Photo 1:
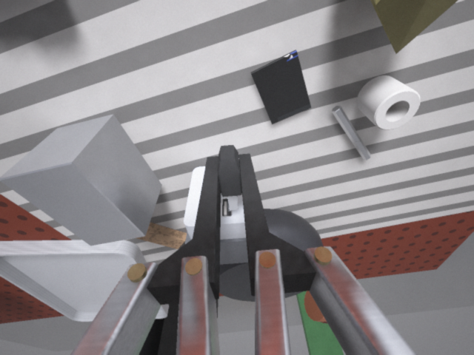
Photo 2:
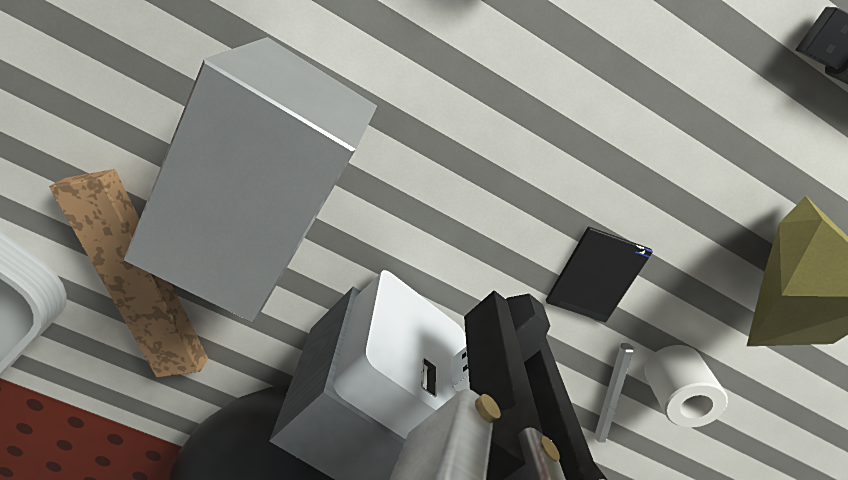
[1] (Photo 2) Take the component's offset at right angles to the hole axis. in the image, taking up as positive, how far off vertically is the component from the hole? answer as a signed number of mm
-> -5.0 mm
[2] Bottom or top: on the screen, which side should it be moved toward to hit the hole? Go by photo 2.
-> top
